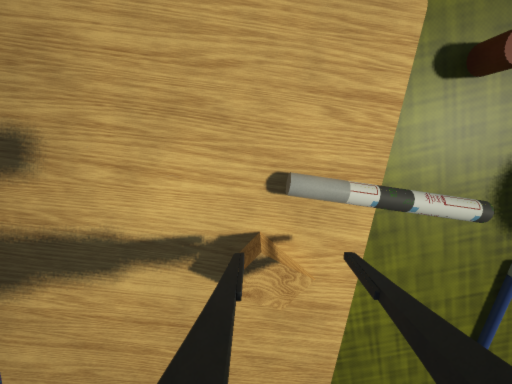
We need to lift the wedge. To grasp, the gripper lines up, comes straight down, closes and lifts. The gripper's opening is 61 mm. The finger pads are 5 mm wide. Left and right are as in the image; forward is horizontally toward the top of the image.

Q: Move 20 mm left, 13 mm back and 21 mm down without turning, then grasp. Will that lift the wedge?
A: No.
